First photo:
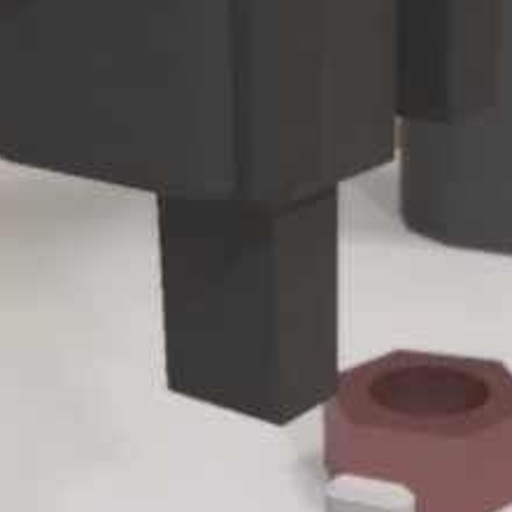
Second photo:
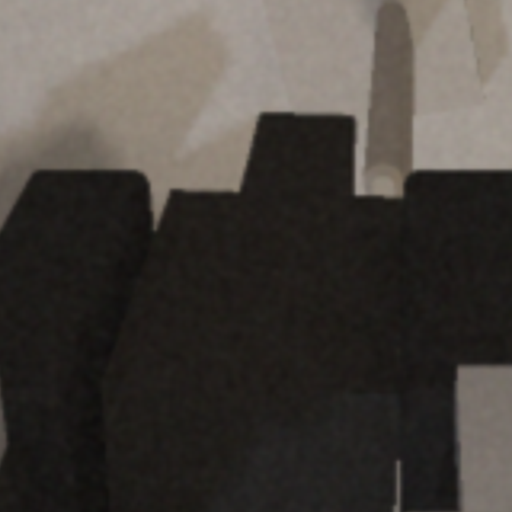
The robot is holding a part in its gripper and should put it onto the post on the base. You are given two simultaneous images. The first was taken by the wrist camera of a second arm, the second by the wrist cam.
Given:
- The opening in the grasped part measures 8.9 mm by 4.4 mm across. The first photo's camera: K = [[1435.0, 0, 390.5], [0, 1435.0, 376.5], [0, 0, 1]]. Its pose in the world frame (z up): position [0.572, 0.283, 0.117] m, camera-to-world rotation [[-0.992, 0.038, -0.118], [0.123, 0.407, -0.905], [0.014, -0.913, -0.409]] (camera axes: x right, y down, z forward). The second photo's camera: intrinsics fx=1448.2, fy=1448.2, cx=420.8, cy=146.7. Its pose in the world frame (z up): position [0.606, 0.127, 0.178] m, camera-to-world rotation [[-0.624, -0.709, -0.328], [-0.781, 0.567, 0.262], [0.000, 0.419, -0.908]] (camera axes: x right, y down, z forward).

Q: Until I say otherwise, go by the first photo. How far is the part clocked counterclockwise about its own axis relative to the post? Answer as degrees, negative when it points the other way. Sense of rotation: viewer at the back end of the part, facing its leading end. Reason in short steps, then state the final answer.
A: Across its leading end, its midline runs from [195, 375] to [313, 411]
Matched to the post, that would run from [186, 381] to [321, 405]
So it's rolled about 13° clockwise
=> -13
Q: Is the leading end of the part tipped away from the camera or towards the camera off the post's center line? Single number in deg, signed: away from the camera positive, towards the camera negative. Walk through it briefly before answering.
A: Leading end at [252, 393]
10 mm back along its center line: [249, 284]
If it were straight, that would be at [249, 284]
The difference has a component of 0.0 px away from the camera
At about 4.2 px/mm, that's 0.0 / 4.2 = 0.0 mm
Its back end leans asin(0.0 / 10) = 0° that way
=> 0
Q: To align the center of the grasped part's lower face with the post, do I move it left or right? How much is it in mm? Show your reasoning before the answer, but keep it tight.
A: Leading end at [252, 393], post at [369, 484]
Gap along the axis ≈ 9.8 mm
Pushed straight on, it lands at [255, 492]
Its miss has a component of 113.7 px left
Scale that way ≈ 11.12 px/mm
Offset = 113.7 / 11.12 = 10.2 mm
=> right, 10.2 mm
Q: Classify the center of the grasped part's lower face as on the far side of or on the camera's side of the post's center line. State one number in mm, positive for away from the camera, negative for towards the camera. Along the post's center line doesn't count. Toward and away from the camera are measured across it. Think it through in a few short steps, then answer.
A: The first photo: leading end at [252, 393], post at [369, 484]
The second photo: leading end at [307, 179], post at [387, 207]
Let g be the gap along the axis, d the offset away from the first photo's camera, and s the offset to the right in the first photo
s ≈ -10.2 mm
In the first photo it looks 7.9 mm out along the axis: 0.88 g + 0.48 d + 0.02 s = 7.9
In the second photo it looks -7.2 mm across the axis (right is positive): 0.79 d + 0.61 s = -7.2
Solving: g = 9.9 mm, d = -1.2 mm
=> -1.2
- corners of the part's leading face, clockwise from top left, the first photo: [163, 391], [226, 360], [342, 394], [282, 429]
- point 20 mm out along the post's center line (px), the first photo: [371, 277]
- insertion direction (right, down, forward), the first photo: [-0.01, 0.91, 0.41]
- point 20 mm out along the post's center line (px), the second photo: [382, 316]
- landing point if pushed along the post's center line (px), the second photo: [314, 133]
